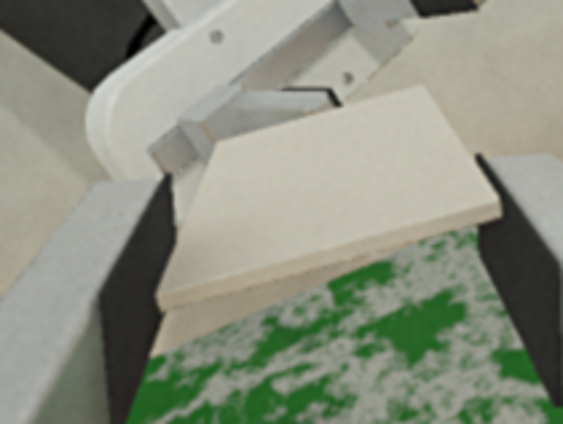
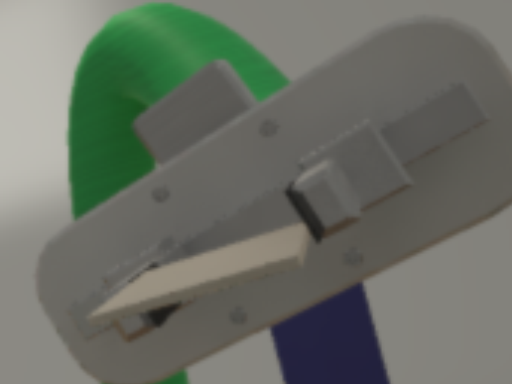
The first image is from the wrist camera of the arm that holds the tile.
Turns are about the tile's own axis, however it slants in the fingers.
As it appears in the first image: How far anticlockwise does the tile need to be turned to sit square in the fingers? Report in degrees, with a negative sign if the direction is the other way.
-12.6
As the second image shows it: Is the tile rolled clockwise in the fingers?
Yes
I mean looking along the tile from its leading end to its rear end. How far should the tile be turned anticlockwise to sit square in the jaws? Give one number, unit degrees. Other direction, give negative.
12.6
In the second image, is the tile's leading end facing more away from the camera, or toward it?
Toward
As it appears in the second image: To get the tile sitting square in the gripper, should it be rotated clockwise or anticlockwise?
Anticlockwise
